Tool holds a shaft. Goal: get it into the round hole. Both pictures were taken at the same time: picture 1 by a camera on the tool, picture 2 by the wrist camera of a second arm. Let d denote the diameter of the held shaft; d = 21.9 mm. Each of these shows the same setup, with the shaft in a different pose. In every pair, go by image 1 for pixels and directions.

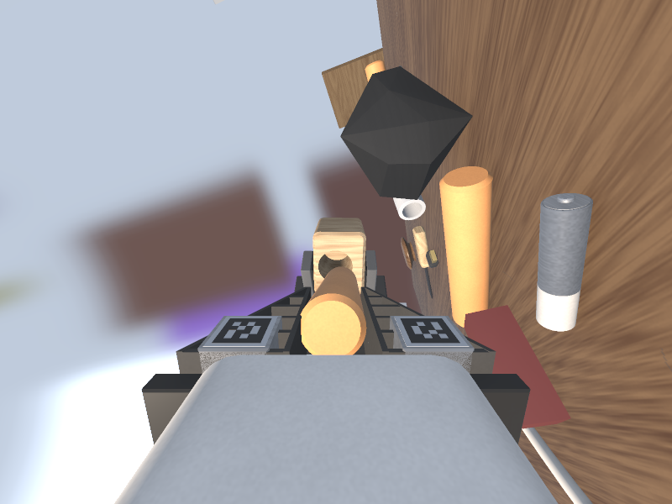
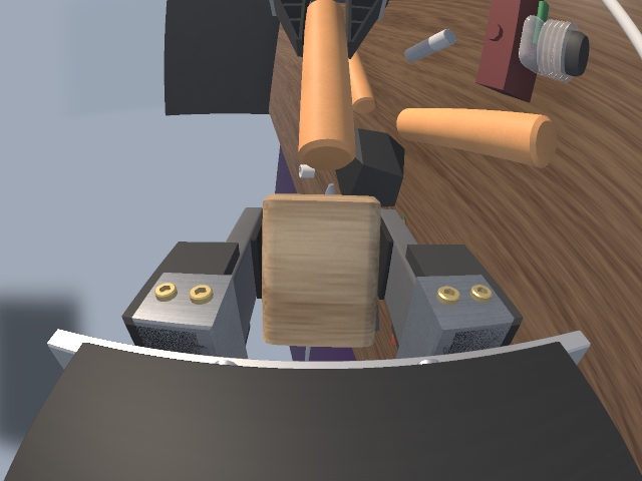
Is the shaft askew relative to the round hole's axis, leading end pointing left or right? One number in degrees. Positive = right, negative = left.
2

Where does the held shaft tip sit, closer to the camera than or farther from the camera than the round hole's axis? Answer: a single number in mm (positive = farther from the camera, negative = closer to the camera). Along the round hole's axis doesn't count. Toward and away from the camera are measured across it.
5
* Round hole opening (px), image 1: [335, 266]
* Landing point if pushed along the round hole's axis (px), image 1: [341, 273]
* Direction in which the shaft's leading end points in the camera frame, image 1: [0.05, -0.03, 1.00]

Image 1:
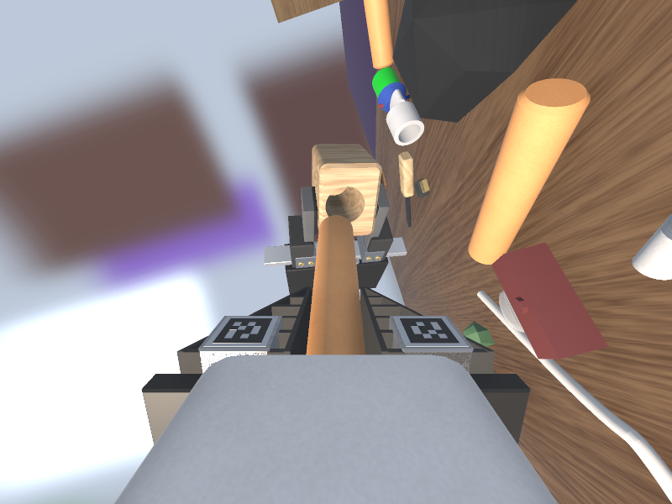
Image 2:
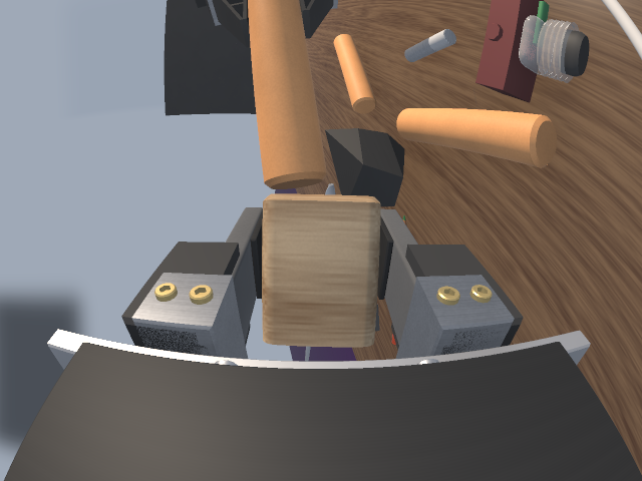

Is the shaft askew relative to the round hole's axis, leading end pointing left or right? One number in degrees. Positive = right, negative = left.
9

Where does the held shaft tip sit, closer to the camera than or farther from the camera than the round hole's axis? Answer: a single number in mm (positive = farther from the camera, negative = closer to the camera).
11
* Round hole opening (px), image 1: [345, 205]
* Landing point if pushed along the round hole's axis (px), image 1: [334, 225]
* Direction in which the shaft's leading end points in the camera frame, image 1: [0.00, -0.57, 0.82]

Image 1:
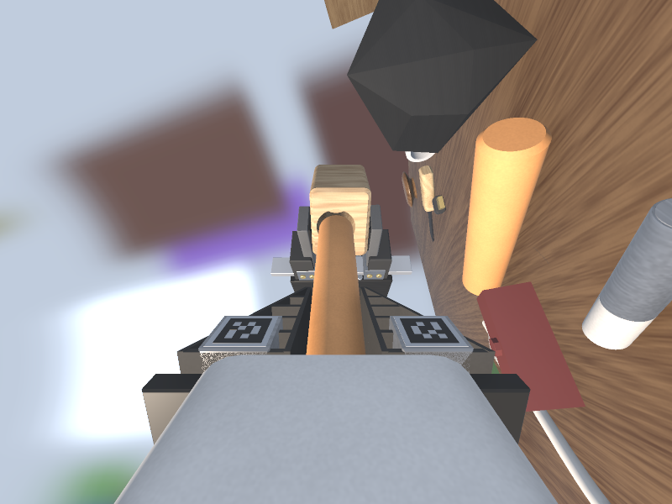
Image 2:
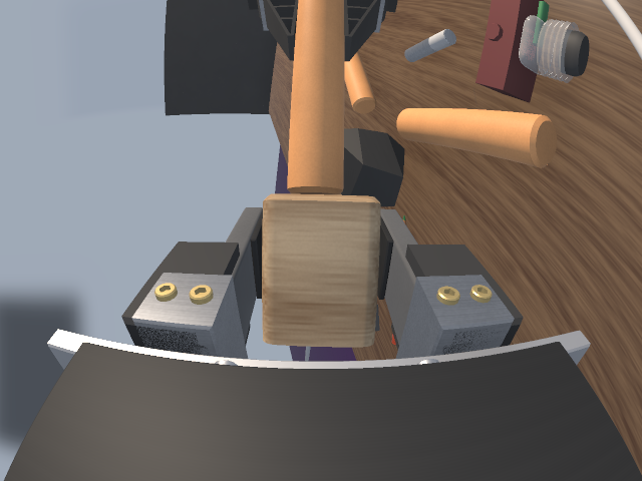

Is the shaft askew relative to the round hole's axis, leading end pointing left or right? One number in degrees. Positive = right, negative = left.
0

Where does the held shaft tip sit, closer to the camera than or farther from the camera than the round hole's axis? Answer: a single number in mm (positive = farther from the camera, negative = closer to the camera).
0
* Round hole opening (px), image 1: [336, 227]
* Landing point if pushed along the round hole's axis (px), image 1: [336, 227]
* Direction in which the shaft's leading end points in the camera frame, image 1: [0.00, -0.57, 0.82]

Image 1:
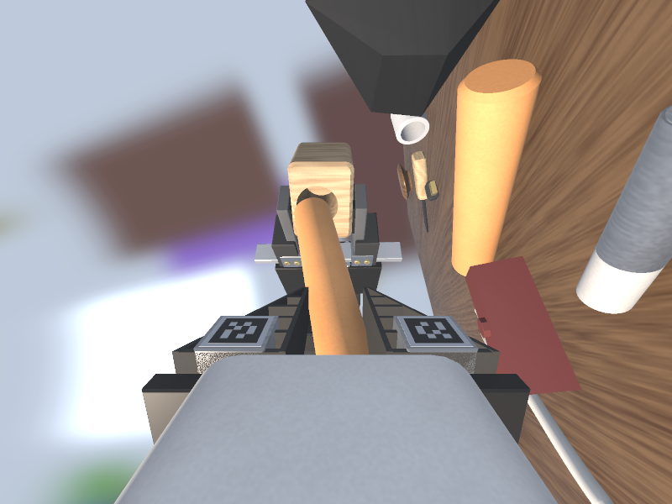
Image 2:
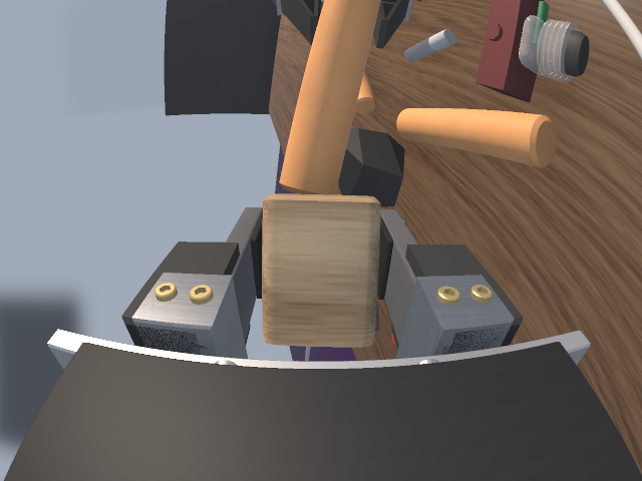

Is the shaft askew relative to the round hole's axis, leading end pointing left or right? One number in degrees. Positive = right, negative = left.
-14

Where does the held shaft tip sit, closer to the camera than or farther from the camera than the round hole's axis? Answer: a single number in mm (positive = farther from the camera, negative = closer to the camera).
2
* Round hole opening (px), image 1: [317, 205]
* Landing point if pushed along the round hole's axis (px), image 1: [312, 208]
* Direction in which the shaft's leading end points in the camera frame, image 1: [-0.20, -0.72, 0.66]
